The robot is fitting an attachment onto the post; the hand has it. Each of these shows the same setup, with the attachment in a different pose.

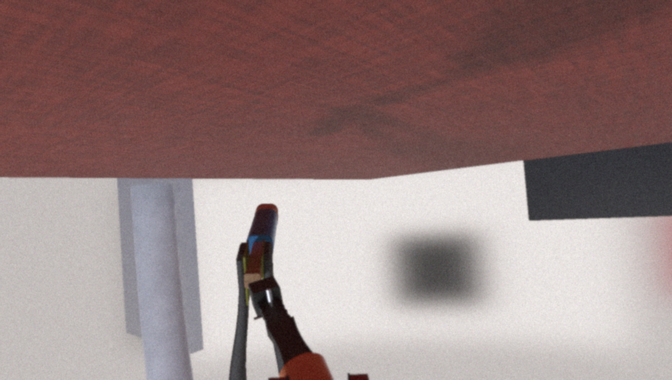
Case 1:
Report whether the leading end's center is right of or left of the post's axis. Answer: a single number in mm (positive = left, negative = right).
-5.0

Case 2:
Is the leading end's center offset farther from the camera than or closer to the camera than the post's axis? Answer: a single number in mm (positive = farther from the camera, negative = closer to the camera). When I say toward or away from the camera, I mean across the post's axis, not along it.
+0.3
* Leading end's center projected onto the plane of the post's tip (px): [264, 283]
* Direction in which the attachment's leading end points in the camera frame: [-0.39, -0.24, 0.89]

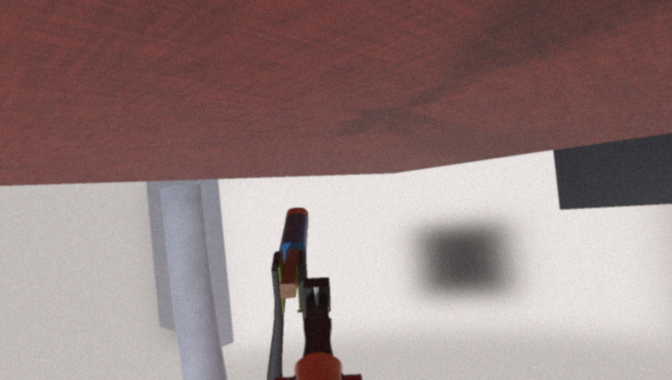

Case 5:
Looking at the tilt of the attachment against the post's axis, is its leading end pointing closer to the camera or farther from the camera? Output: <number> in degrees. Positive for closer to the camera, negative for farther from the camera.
-2

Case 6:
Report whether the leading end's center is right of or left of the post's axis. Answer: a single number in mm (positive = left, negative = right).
-11.6

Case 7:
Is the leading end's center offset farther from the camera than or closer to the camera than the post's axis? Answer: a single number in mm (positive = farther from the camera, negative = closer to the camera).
-1.8
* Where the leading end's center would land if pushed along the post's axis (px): [316, 288]
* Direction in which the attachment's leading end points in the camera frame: [-0.05, -0.24, 0.97]

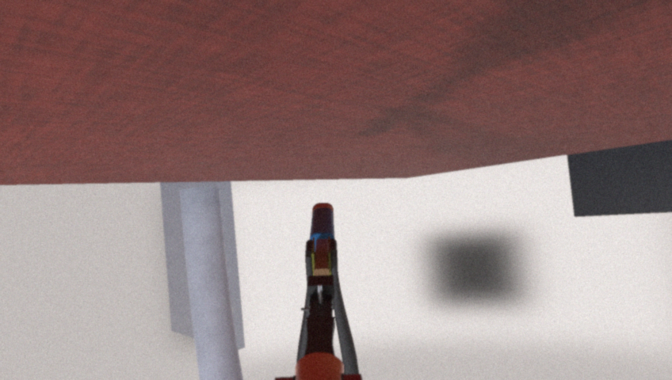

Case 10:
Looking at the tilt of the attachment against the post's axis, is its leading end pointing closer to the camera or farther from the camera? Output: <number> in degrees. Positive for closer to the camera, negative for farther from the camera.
0

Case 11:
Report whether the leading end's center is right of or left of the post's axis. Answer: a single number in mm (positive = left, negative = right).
0.0

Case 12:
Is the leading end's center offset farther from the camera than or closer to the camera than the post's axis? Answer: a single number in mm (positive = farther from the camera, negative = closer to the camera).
0.0
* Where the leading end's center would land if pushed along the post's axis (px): [321, 275]
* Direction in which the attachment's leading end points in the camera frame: [-0.02, -0.25, 0.97]

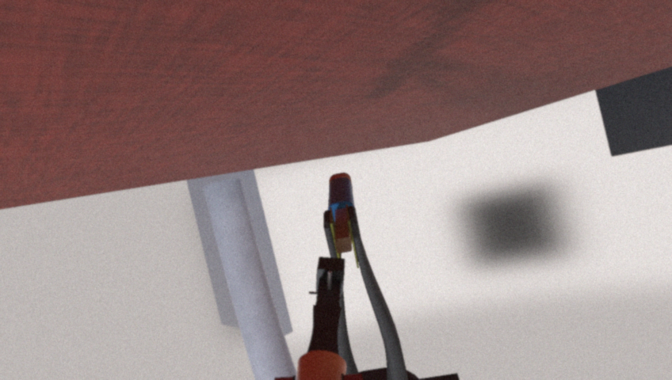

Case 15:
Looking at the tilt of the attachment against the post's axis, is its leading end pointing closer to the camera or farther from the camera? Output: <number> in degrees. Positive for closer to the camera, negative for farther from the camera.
+5

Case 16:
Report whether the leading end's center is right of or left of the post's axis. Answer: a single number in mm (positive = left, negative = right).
+5.1

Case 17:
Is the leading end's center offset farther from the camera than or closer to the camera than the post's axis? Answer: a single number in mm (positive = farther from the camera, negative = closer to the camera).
+7.6
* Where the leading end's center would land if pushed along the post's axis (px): [331, 262]
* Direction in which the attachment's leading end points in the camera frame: [0.05, -0.39, 0.92]

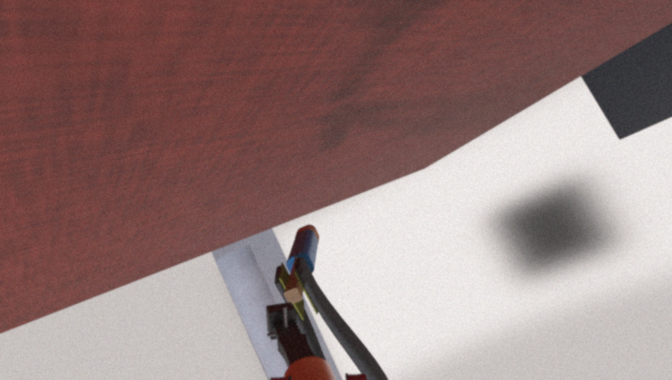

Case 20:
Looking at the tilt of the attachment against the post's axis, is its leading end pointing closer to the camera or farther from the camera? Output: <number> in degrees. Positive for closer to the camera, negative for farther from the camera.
-12

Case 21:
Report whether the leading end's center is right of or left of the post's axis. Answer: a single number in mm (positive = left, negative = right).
+3.3

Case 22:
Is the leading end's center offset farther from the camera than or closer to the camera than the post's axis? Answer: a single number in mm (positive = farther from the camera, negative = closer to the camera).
+2.8
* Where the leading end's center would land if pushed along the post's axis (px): [284, 300]
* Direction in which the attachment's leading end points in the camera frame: [-0.29, -0.05, 0.95]

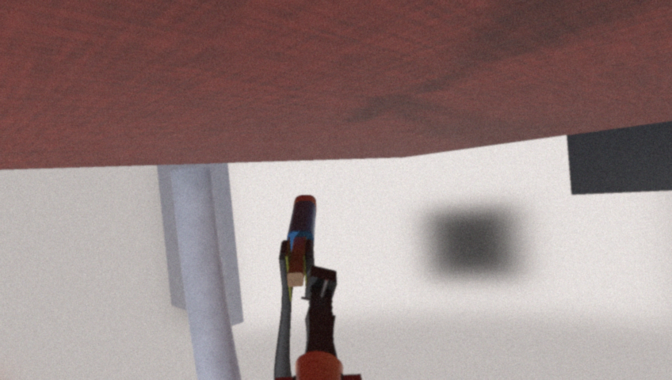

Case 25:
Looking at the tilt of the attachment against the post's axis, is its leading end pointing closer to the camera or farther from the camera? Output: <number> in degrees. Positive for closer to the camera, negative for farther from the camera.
0

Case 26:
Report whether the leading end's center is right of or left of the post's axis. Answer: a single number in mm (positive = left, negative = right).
-10.5

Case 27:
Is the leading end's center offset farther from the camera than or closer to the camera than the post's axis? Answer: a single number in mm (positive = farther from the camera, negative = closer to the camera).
-3.3
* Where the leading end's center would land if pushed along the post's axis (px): [321, 274]
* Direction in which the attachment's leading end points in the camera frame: [-0.02, -0.31, 0.95]
